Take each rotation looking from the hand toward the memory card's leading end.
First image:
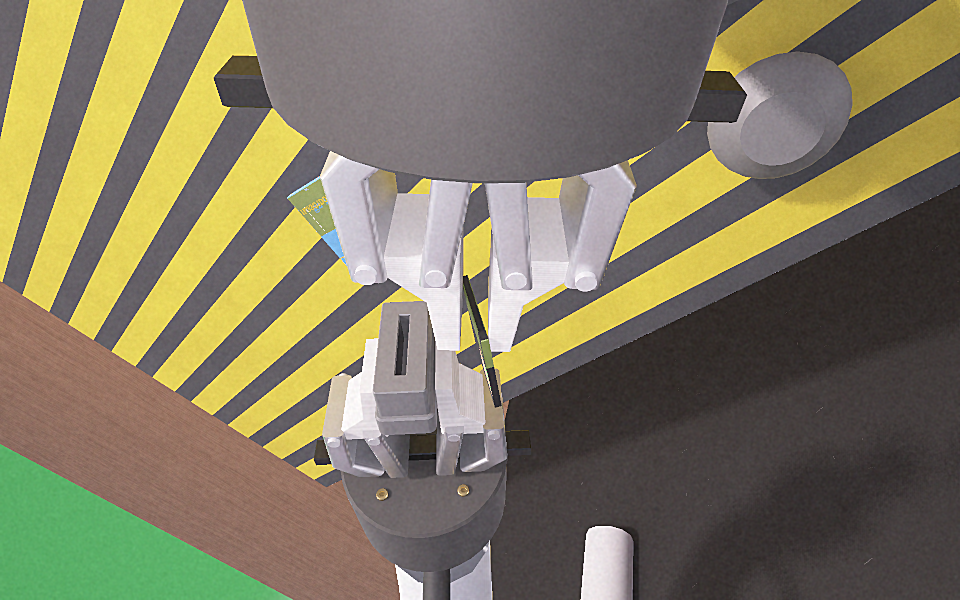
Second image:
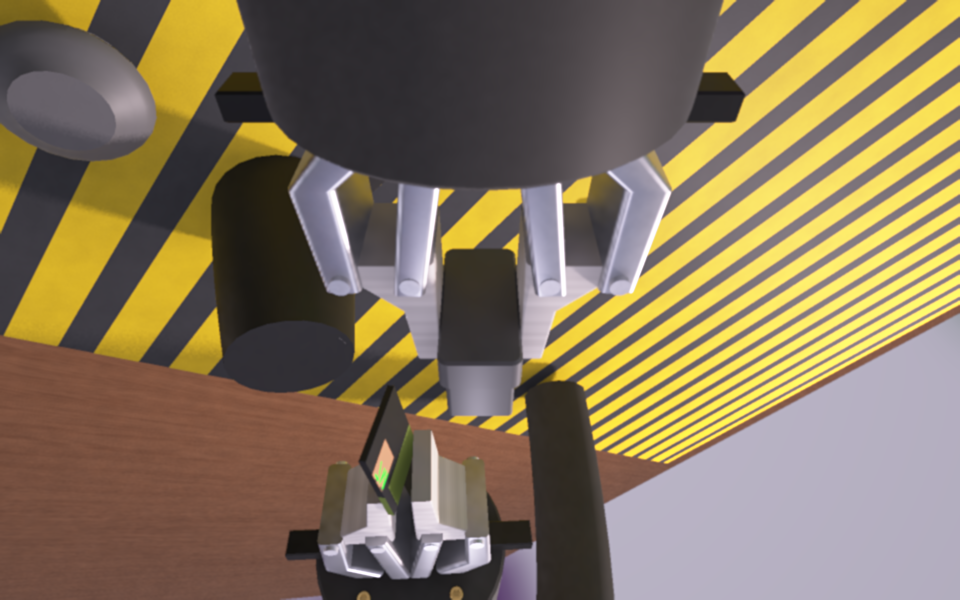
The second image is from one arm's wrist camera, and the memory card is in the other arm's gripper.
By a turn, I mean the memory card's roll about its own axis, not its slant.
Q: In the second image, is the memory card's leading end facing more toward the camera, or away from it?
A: Toward
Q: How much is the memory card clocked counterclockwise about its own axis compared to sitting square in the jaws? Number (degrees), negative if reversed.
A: 15
